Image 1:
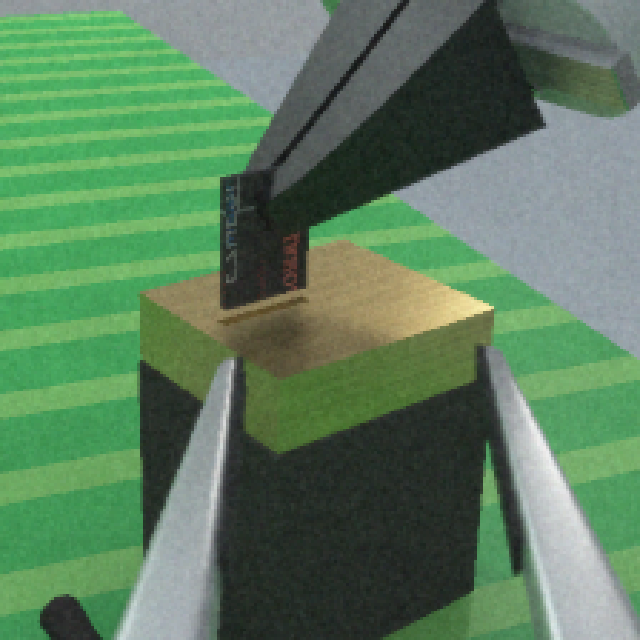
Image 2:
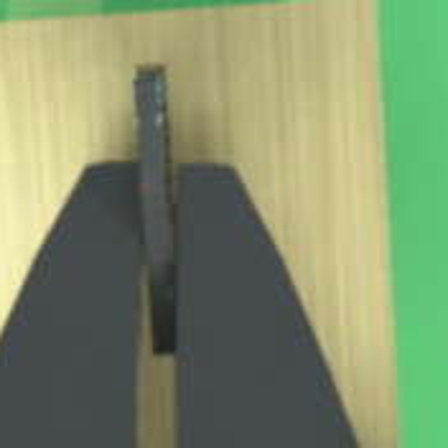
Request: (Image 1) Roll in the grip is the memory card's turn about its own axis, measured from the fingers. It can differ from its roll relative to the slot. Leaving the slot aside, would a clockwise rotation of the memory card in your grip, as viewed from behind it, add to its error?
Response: No

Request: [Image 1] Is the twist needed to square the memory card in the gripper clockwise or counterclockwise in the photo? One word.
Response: clockwise

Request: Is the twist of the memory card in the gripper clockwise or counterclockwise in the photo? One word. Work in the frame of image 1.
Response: counterclockwise
